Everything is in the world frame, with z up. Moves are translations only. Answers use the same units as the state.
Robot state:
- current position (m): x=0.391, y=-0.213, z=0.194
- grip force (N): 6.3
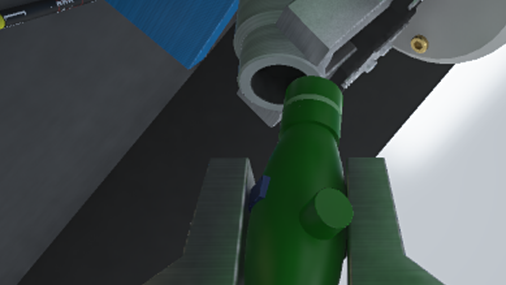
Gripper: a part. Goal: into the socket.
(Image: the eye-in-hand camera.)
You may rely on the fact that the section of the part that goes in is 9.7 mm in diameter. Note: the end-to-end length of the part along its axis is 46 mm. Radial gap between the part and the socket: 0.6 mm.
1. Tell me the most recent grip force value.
6.3 N
